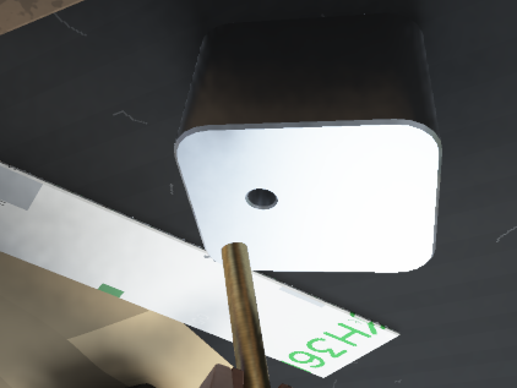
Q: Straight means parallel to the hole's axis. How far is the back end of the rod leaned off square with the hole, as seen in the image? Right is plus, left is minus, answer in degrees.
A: 15°

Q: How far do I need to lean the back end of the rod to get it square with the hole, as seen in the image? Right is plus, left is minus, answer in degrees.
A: -15°

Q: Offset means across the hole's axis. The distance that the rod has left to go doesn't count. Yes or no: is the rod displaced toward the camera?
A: Yes

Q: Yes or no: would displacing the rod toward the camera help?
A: No

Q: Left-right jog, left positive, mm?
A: -3.3 mm

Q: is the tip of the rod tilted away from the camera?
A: no

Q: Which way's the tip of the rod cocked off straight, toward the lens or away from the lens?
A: Toward
